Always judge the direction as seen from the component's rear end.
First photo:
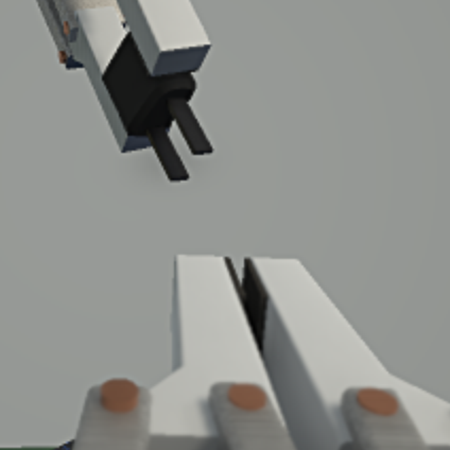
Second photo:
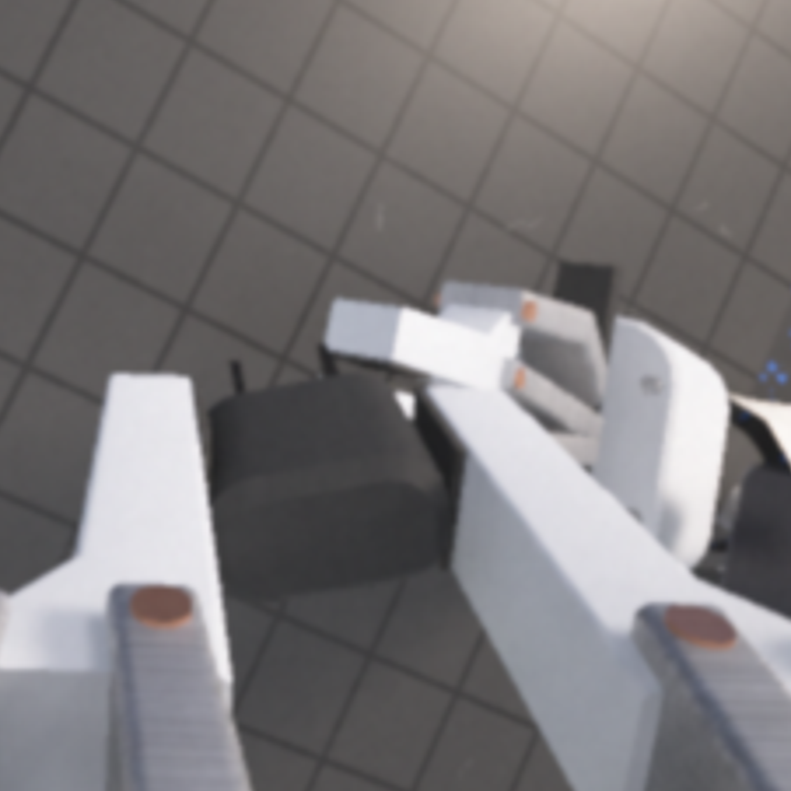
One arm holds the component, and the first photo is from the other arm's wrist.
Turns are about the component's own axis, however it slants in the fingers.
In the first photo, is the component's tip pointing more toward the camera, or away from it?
toward

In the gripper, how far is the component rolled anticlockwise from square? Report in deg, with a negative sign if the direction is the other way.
15

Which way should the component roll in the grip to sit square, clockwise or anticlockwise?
clockwise
